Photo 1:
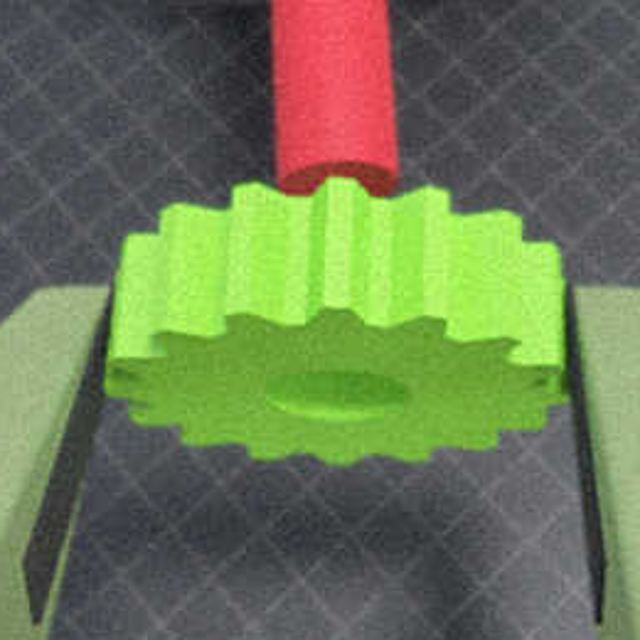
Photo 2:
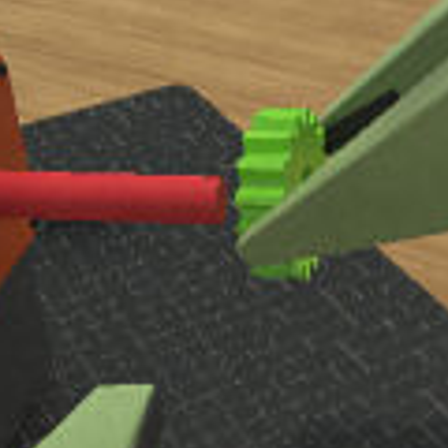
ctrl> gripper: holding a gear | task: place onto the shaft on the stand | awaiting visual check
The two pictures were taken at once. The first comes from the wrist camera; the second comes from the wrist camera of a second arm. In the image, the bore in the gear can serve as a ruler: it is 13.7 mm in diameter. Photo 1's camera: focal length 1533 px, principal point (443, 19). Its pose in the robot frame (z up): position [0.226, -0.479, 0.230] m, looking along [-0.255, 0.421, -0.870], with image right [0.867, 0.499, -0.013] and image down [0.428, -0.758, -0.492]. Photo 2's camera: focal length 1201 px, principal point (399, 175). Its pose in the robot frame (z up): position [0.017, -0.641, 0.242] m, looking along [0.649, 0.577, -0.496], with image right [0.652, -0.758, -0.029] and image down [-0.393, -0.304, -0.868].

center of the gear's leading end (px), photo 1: (342, 279)
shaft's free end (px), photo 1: (338, 185)
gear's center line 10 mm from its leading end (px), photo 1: (339, 379)
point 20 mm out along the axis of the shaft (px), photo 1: (348, 377)
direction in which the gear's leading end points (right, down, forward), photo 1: [0.00, -0.84, 0.54]
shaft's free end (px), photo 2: (222, 200)
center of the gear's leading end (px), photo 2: (263, 192)
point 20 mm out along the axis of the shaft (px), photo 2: (298, 203)
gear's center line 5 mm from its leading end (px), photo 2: (282, 193)
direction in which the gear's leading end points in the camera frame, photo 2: [-0.98, -0.02, 0.20]
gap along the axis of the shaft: 11.1 mm
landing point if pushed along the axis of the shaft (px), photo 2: (220, 191)
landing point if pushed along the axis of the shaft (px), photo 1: (337, 174)
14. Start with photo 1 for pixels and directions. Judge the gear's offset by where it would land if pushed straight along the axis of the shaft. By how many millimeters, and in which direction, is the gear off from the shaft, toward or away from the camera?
2.8 mm toward the camera
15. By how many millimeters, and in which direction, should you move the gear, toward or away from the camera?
2.8 mm away from the camera
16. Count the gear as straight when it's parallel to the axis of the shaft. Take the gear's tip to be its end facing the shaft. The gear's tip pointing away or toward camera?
away
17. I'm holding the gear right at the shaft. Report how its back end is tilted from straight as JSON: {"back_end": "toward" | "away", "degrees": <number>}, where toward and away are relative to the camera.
{"back_end": "toward", "degrees": 3}
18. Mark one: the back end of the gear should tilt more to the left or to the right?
right
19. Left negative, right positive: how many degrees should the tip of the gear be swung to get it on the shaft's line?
-5°
